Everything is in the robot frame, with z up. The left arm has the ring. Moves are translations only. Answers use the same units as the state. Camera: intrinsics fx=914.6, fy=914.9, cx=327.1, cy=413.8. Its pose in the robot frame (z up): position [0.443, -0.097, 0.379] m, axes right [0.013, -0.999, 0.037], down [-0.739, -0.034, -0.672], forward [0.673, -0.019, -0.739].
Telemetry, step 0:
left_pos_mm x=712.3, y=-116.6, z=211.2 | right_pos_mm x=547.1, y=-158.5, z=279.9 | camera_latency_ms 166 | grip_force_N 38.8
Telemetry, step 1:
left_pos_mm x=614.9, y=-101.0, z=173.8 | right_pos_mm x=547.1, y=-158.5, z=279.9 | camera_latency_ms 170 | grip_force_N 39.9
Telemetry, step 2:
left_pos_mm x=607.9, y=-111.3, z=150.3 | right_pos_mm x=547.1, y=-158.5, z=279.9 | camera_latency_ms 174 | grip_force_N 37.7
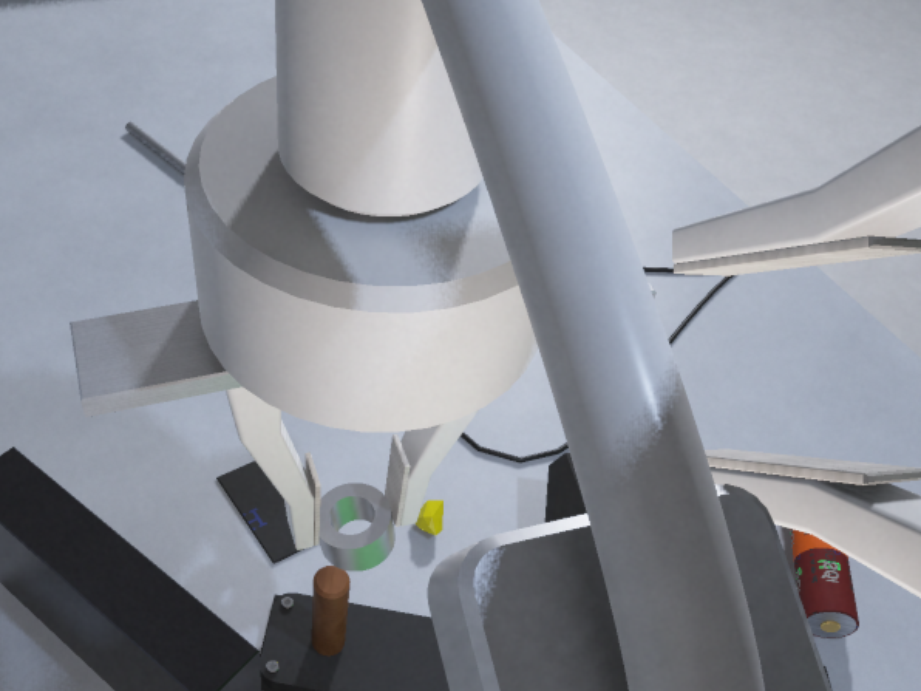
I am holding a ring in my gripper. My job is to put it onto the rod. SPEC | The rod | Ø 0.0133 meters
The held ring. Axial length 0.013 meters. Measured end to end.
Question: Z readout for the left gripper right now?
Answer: 150.3 mm
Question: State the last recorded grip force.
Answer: 37.7 N
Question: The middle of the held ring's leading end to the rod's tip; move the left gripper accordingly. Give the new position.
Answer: x=618.0, y=-104.7, z=109.7
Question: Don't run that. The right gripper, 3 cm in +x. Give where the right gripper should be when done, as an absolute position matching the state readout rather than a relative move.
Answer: x=577.1, y=-158.5, z=279.9
